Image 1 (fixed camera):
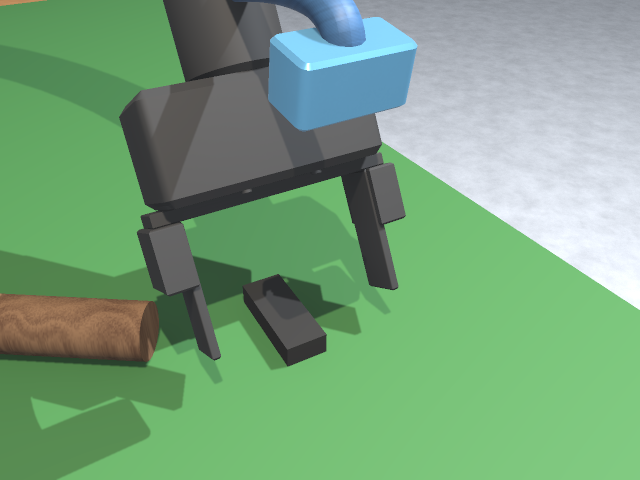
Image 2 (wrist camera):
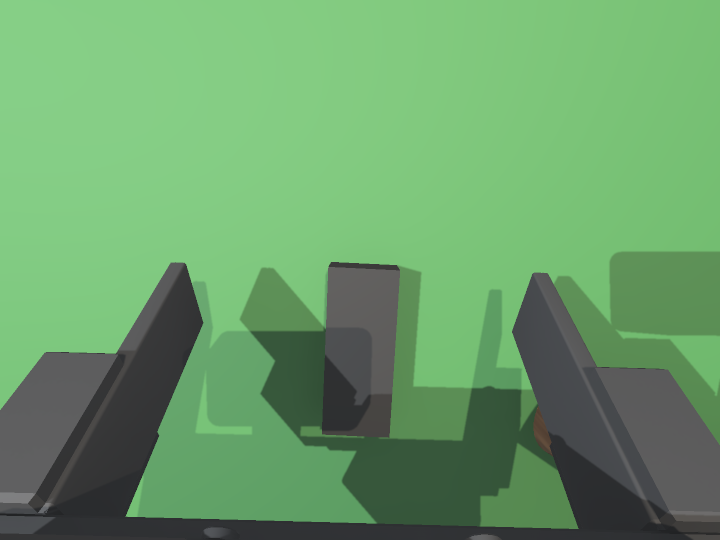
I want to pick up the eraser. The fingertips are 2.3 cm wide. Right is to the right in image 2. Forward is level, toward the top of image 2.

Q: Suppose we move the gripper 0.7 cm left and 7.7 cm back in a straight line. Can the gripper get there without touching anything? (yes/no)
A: yes
